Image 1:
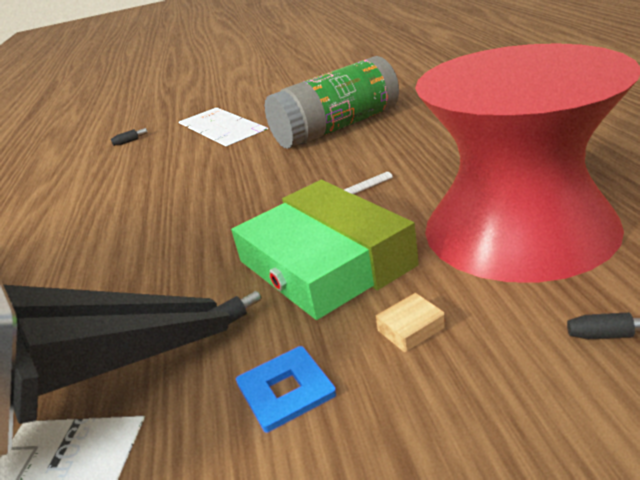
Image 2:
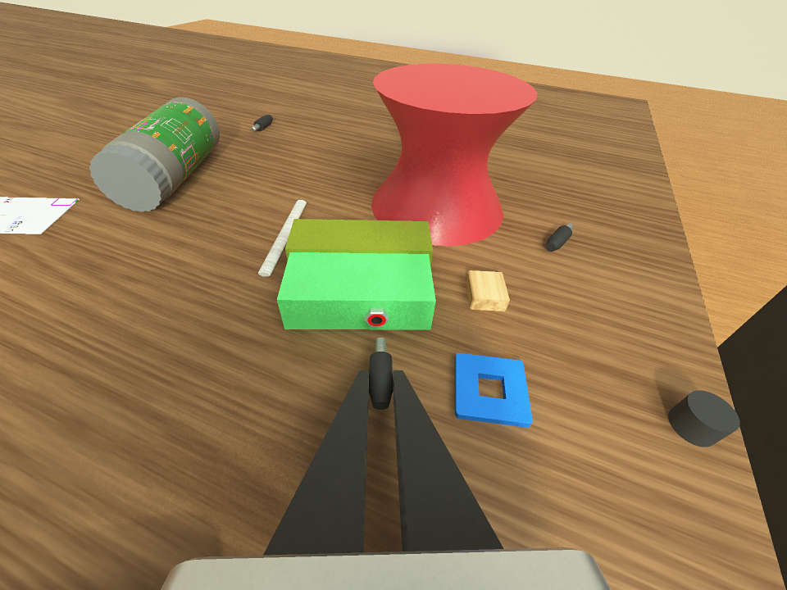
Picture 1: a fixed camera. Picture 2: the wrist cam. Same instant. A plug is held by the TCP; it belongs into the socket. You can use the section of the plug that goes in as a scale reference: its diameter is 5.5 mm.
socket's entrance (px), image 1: [274, 281]
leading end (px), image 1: [259, 295]
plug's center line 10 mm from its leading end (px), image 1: [242, 304]
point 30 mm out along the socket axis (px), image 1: [225, 308]
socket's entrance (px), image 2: [376, 320]
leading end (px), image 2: [380, 339]
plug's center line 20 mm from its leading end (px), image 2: [380, 374]
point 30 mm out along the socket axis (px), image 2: [376, 370]
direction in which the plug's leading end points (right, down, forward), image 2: [-0.03, -0.71, 0.70]
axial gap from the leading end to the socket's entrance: 11.3 mm
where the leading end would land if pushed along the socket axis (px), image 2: [380, 322]
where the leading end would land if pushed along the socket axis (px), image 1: [277, 285]
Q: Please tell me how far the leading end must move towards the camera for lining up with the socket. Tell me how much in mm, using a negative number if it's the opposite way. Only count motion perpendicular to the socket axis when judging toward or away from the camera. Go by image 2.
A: 1.6
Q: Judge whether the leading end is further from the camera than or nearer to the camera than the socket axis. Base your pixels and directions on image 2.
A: further
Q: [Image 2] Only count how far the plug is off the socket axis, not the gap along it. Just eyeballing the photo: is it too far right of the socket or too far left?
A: It's too far right.
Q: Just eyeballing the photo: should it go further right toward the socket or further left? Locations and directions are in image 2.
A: It should go further left.
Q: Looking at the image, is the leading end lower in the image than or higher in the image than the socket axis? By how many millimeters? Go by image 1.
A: 2.5 mm lower
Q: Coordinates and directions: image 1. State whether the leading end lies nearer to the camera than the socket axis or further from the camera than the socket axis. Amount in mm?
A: 0.6 mm nearer
